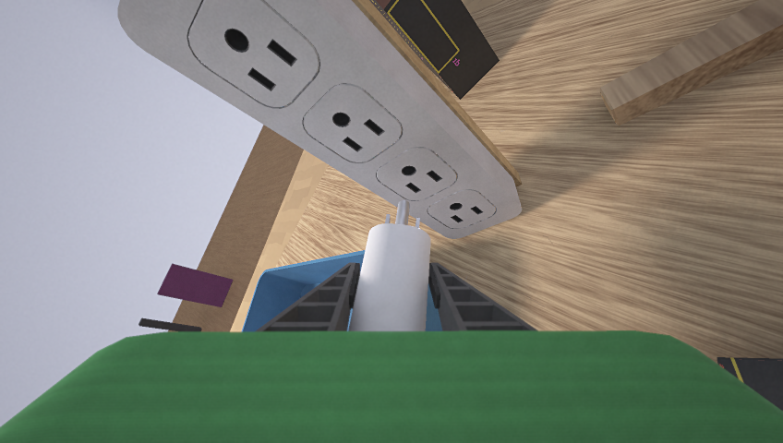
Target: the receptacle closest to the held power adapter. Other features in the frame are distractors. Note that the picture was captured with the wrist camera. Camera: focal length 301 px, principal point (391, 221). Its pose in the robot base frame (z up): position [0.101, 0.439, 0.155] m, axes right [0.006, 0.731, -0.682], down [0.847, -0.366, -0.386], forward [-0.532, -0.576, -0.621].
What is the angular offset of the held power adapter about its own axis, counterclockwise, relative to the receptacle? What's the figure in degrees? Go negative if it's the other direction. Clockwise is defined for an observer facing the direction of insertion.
-44
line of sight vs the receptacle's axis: 50°
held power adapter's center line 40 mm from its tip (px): (391, 304)

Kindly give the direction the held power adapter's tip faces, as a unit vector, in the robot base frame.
[-0.99, 0.05, -0.15]
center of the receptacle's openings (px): (416, 177)

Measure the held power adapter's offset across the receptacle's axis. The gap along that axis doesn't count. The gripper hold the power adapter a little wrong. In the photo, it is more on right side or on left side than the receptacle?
Left side

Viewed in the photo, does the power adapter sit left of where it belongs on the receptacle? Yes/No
Yes

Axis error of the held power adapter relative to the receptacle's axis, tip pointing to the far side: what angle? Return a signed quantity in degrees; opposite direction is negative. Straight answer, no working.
5

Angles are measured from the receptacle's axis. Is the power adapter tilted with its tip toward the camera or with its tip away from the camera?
It's tilted 5° with its tip away from the camera.
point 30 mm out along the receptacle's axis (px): (420, 232)
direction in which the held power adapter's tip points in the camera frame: [0.13, -0.80, 0.59]

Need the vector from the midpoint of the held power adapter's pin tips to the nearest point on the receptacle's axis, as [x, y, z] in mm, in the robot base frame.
[0.0, 2.3, -7.8]

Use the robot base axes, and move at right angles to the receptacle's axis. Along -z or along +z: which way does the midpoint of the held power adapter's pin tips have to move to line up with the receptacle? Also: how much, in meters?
-z, 0.0078 m
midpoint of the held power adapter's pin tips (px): (403, 212)

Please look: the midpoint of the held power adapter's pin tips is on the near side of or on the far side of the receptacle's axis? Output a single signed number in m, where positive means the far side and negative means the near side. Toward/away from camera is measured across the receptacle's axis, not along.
-0.0047

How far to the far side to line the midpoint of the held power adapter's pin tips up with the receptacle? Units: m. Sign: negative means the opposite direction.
0.0047

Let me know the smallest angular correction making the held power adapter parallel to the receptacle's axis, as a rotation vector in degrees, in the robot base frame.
[0, 9, 3]
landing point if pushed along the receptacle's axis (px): (402, 171)
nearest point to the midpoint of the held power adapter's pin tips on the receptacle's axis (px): (419, 217)
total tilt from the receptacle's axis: 9°
